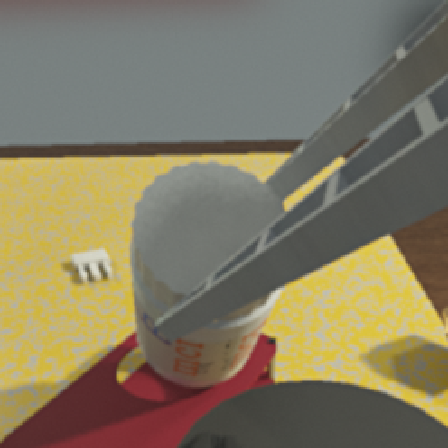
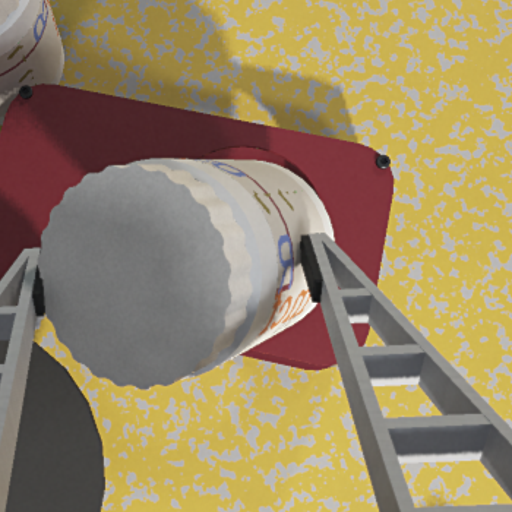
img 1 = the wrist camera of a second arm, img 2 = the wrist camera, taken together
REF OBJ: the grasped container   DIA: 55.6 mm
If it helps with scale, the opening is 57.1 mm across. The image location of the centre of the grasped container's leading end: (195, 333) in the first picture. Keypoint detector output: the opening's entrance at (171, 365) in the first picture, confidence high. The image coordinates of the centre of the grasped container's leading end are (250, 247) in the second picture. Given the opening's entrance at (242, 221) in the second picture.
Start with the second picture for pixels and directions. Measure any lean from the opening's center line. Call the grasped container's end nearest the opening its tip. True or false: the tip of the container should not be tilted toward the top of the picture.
True

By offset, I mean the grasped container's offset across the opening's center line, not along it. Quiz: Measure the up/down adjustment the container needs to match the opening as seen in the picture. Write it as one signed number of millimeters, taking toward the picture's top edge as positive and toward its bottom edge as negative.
+14.4 mm

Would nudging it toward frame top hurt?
No

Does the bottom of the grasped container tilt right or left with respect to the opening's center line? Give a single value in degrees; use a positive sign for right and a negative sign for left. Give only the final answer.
27
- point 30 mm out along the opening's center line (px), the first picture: (165, 314)
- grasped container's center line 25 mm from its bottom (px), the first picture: (200, 308)
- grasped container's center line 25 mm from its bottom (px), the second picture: (218, 255)
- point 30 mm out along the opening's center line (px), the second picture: (250, 196)
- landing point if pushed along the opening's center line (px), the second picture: (245, 261)
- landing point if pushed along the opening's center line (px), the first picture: (197, 368)

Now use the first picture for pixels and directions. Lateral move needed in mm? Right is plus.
-13.5 mm

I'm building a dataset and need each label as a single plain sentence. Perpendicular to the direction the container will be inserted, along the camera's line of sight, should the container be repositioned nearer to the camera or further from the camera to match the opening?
It should be repositioned further from the camera.

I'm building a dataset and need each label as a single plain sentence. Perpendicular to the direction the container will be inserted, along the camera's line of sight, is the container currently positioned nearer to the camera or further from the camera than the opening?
It is positioned nearer to the camera.
